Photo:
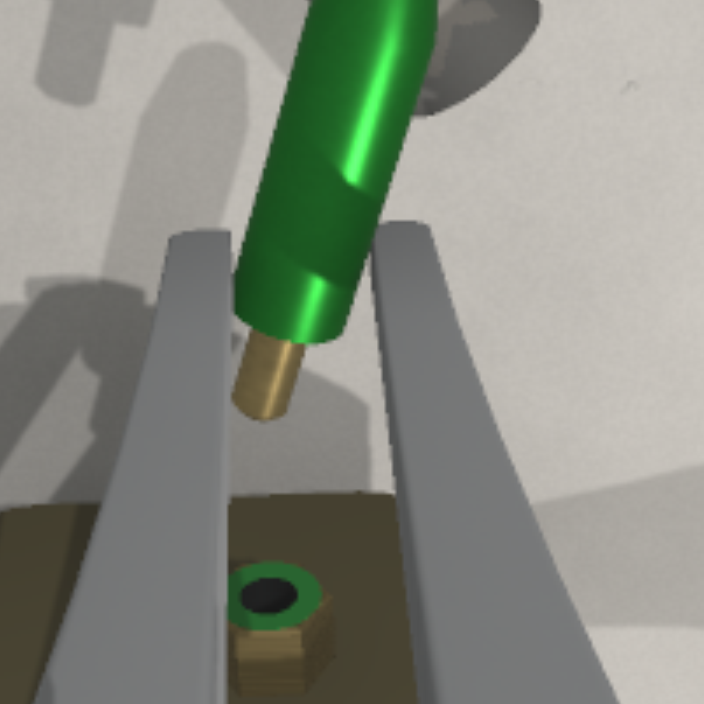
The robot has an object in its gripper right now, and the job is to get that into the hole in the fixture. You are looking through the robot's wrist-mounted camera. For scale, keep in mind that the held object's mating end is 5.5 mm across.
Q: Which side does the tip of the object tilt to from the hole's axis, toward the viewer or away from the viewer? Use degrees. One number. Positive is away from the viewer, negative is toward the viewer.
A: -0.9
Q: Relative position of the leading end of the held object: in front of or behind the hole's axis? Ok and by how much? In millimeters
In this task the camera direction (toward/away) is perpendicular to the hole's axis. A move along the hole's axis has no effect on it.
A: behind, 0.1 mm
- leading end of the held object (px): (257, 409)
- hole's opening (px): (268, 595)
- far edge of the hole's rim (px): (267, 577)
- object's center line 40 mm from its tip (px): (373, 21)
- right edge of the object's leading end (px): (276, 413)
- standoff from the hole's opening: 22.5 mm
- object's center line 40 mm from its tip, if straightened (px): (231, 10)
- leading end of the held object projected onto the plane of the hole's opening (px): (268, 595)
